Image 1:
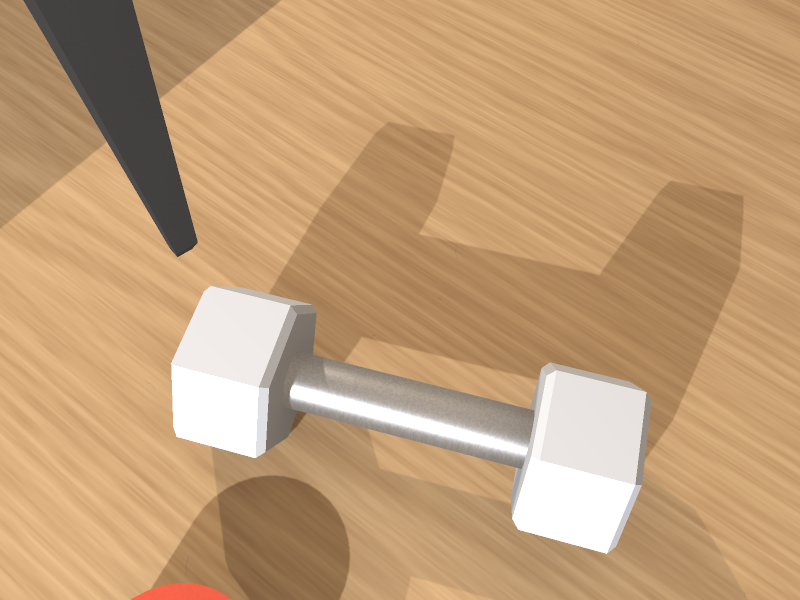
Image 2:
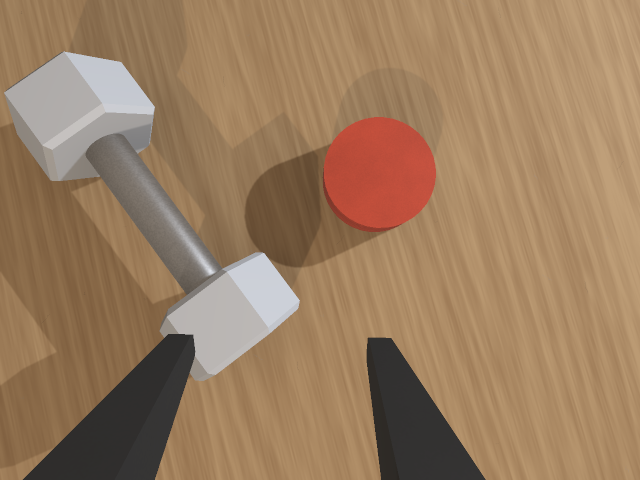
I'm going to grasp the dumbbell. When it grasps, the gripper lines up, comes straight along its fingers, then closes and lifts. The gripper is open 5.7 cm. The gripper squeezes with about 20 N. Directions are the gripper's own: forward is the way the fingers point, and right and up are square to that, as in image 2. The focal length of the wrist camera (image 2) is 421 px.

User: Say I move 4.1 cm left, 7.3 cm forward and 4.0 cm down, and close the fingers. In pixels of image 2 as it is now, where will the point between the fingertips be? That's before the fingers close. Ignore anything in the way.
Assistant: (214, 313)

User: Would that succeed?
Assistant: No

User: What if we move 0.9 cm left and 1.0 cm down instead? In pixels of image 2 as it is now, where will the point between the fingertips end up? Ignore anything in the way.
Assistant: (256, 368)

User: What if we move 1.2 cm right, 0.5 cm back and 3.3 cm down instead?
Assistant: (316, 428)
